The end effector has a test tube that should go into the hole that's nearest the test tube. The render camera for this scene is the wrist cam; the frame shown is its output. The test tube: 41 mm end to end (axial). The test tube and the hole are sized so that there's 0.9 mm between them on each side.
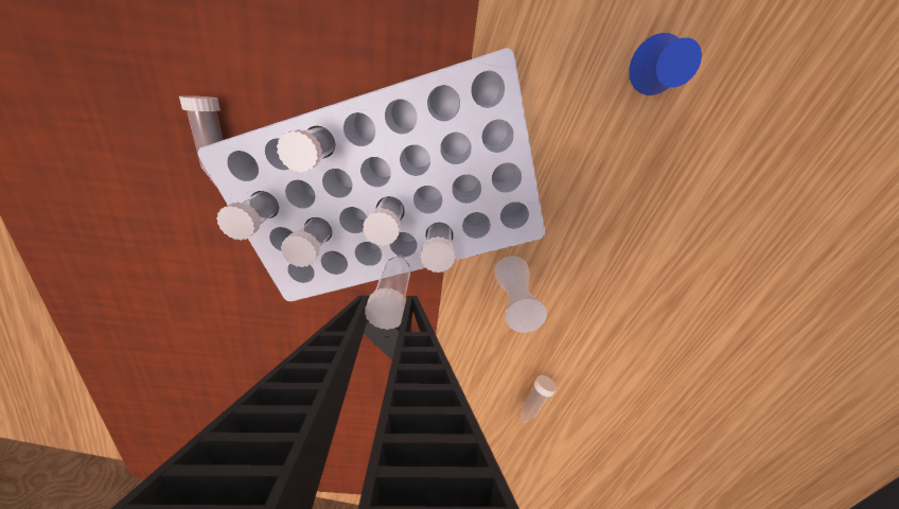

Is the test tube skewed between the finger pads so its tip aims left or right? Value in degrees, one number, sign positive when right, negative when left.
0

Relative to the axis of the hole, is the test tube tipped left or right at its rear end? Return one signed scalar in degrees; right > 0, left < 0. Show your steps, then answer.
Tip at (400,257)
30 mm back along its center line: (390,295)
If it were straight, that would be at (390,294)
The difference has a component of 0.6 px right
At about 2.67 px/mm, that's 0.6 / 2.67 = 0.2 mm
Its rear end leans asin(0.2 / 30) = 0° that way
=> 0
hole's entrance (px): (403,244)
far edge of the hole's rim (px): (400,256)
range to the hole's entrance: 16.6 cm
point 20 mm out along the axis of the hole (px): (397,264)
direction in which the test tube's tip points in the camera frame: [0.00, -0.46, 0.89]
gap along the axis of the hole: 10.8 mm
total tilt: 1°
